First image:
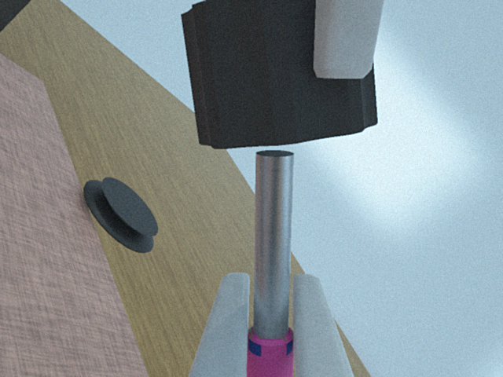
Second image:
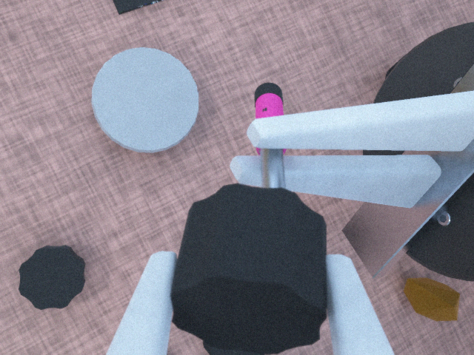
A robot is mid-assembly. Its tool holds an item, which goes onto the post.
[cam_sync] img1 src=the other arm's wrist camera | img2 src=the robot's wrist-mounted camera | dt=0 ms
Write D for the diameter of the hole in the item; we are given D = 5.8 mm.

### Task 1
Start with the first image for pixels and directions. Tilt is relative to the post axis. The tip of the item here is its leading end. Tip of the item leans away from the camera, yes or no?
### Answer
No
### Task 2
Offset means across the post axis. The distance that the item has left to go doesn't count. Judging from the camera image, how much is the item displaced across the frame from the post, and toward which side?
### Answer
1.8 mm toward the right
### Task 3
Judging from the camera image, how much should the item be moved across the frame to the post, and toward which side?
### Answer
1.8 mm toward the left
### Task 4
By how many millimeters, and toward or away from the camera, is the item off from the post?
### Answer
5.3 mm away from the camera.
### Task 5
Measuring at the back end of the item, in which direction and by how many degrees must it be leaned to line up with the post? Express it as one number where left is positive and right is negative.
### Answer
-8°
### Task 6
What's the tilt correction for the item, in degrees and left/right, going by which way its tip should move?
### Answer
8° left
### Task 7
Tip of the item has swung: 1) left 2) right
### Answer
2
